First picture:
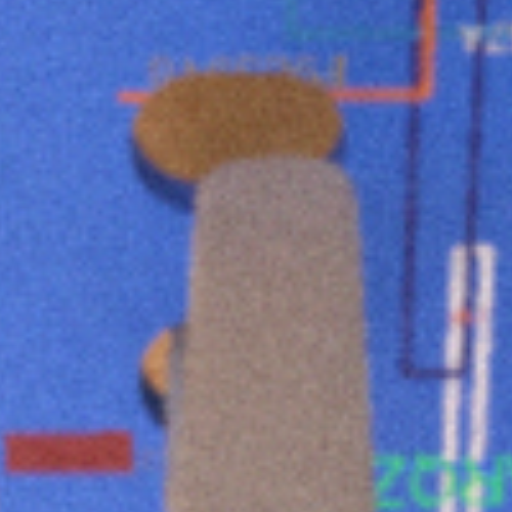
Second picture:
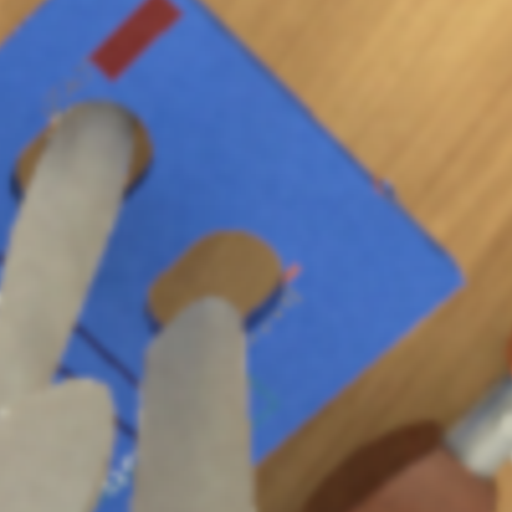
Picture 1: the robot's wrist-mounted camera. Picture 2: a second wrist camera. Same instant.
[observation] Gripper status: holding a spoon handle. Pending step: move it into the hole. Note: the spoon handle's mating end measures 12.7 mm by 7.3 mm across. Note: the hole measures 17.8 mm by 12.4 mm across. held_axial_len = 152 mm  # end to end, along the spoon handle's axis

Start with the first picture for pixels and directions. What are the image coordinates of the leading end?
(276, 183)

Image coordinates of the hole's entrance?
(238, 145)

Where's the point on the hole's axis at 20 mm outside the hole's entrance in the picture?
(241, 249)

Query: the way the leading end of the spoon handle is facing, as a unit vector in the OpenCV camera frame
[0.00, -0.60, 0.80]

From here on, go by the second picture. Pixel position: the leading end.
(194, 333)

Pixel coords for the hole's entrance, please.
(214, 295)

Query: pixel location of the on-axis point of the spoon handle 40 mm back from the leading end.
(191, 478)

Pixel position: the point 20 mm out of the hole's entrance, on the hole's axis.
(211, 357)

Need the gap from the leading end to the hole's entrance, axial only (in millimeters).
7.5 mm

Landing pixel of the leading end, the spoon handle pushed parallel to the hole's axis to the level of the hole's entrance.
(195, 311)

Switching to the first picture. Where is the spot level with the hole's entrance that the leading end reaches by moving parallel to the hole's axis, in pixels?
(273, 146)

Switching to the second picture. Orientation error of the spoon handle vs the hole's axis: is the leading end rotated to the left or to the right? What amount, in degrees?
Left, 0.9°

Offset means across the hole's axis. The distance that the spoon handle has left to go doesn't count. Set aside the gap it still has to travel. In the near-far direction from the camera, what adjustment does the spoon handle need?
Move it nearer the camera.

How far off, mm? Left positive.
2.1 mm

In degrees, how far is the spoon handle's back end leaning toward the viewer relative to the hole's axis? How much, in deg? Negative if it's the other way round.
+1.0
